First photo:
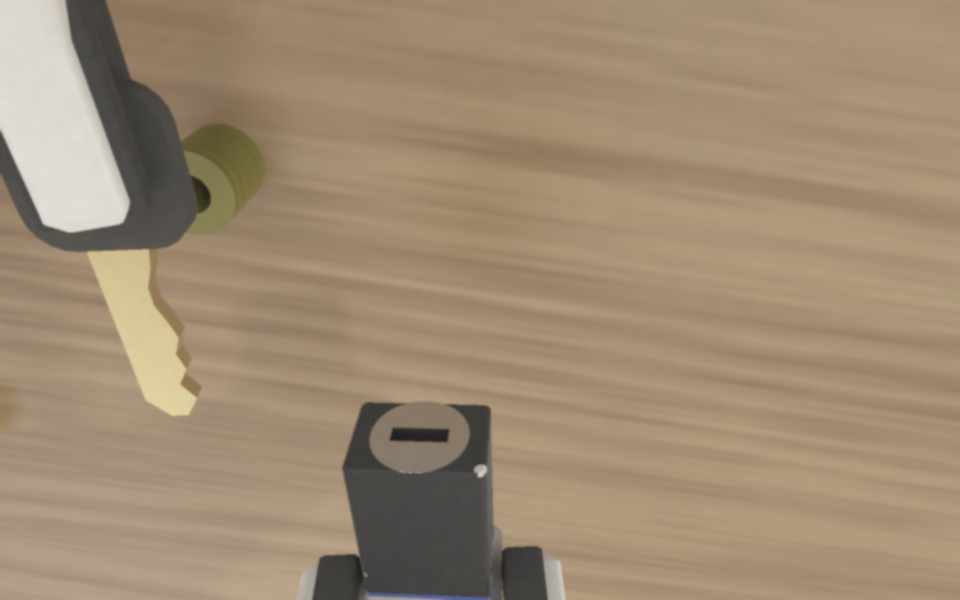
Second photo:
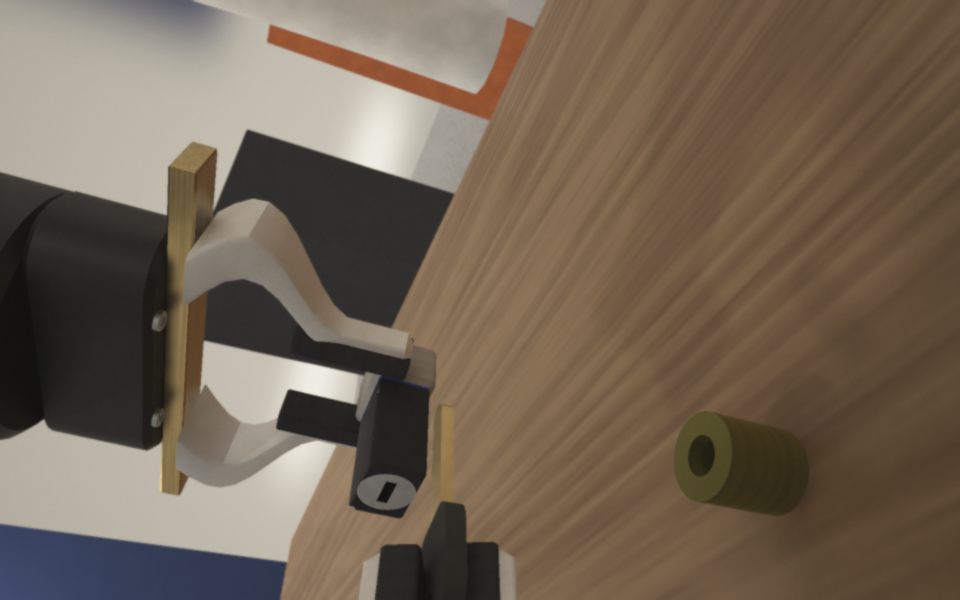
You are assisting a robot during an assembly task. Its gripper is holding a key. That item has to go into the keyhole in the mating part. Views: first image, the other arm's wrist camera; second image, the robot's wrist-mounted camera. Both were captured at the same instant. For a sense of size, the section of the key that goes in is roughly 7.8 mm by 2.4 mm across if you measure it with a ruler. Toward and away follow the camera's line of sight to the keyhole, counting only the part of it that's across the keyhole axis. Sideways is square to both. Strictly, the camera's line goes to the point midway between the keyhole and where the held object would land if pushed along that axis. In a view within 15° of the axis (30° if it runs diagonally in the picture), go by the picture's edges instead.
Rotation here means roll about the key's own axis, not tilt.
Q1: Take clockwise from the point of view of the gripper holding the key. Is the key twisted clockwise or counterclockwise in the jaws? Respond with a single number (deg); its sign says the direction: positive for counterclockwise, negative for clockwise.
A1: -19
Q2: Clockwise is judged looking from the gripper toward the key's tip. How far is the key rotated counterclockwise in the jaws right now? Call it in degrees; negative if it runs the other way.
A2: -19
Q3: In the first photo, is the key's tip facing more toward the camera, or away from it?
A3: away
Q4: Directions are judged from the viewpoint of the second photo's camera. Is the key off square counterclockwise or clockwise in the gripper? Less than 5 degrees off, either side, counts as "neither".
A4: clockwise
